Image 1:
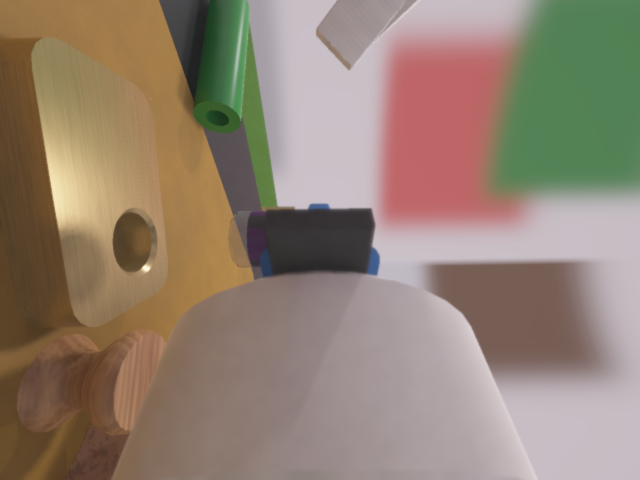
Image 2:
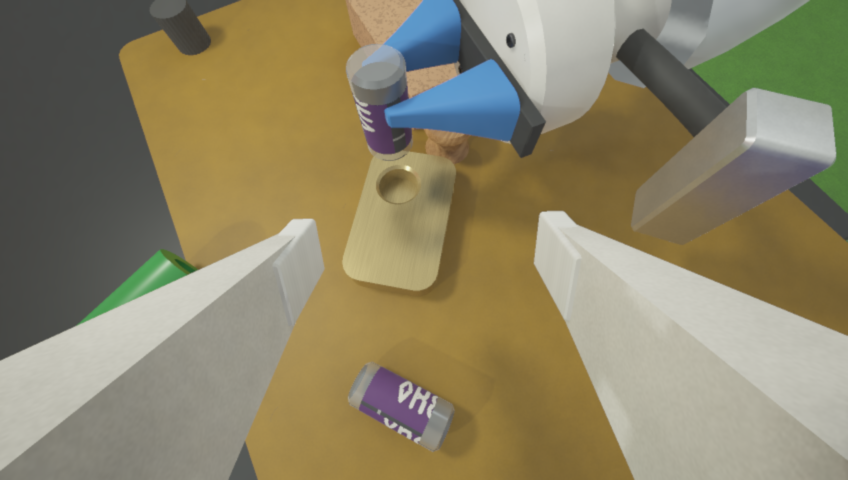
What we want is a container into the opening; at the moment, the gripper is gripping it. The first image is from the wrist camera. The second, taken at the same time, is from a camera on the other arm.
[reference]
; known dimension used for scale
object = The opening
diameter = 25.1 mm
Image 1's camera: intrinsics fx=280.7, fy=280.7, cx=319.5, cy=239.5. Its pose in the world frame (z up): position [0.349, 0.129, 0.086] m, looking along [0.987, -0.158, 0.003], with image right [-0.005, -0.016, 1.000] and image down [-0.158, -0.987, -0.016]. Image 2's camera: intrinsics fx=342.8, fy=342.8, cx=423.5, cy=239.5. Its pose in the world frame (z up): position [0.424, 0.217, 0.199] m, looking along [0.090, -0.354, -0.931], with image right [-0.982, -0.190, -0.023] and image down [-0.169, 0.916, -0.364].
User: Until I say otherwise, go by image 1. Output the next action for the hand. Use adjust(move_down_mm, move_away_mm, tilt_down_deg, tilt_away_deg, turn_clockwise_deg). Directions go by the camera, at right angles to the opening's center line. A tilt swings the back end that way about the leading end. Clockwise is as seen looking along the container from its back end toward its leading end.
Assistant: adjust(0.4, -0.1, 0, 0, 0)
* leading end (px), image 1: [235, 239]
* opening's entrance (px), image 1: [137, 242]
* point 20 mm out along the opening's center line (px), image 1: [185, 241]
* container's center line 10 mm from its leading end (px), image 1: [259, 239]
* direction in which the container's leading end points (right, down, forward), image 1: [-1.00, 0.02, -0.01]
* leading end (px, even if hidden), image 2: [390, 144]
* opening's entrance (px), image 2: [398, 184]
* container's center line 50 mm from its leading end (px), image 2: [375, 63]
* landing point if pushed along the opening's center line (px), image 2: [398, 184]
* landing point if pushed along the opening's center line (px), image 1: [137, 241]

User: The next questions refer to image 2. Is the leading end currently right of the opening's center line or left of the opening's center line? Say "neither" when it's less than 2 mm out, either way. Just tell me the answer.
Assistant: neither
